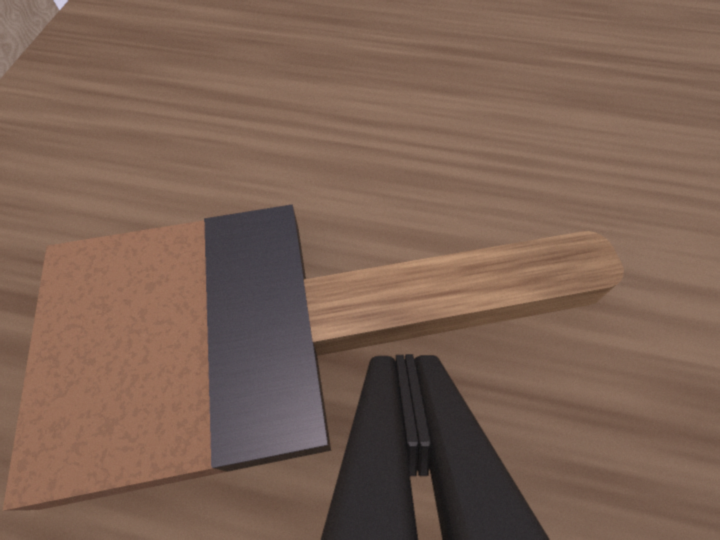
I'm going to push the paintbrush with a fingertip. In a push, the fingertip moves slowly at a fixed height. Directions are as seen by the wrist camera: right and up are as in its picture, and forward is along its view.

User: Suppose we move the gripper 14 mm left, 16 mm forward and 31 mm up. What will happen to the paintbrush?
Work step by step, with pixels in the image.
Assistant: The push goes from (404, 367) to (348, 249).
In the image, it goes mostly up.
The center of mass is at (270, 324).
The push's line passes right of the center of mass.
Pushing up, right of the center of mass, turns it counterclockwise.
Answer: It slides, and turns counterclockwise by about 25° (seen from above).
